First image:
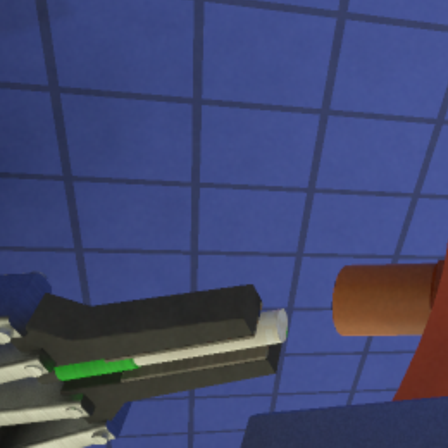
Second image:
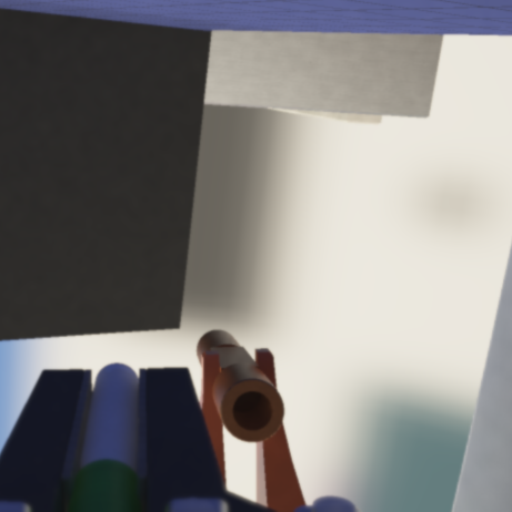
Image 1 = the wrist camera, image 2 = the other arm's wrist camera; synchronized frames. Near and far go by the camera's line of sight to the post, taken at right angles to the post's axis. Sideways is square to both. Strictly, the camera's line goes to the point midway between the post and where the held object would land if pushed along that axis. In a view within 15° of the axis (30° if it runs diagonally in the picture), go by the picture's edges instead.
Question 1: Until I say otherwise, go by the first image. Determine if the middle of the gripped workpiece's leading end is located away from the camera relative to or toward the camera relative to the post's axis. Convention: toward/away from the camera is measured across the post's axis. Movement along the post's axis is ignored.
toward
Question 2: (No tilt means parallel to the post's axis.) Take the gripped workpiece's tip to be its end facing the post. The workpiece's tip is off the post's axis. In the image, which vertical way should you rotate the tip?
Down
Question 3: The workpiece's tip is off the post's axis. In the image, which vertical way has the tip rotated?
Up
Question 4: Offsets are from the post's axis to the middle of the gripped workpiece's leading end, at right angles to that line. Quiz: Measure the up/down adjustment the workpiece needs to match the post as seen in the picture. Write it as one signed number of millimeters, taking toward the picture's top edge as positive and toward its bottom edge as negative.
-4 mm
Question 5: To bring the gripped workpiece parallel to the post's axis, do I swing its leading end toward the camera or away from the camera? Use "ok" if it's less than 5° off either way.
toward
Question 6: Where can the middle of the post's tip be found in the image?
(282,325)
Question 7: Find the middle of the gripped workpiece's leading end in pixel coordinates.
(344,299)
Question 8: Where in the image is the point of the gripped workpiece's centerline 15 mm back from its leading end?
(408,298)
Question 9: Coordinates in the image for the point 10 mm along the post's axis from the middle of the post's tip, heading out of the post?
(318,319)
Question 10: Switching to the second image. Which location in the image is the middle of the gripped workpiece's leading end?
(252,410)
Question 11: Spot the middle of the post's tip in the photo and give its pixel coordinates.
(117,383)
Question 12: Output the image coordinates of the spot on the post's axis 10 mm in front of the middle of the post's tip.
(118,366)
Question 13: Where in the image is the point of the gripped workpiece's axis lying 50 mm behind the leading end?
(230,372)
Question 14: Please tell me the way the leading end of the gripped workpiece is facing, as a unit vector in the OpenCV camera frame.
[-0.01, 0.01, -1.00]
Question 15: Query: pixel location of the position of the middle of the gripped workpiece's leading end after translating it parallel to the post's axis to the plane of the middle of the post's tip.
(272,466)
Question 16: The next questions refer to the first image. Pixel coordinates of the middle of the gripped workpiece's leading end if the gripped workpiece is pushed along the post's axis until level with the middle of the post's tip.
(227,318)
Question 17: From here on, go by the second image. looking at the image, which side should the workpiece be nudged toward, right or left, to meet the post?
left
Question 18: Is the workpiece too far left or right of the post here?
right
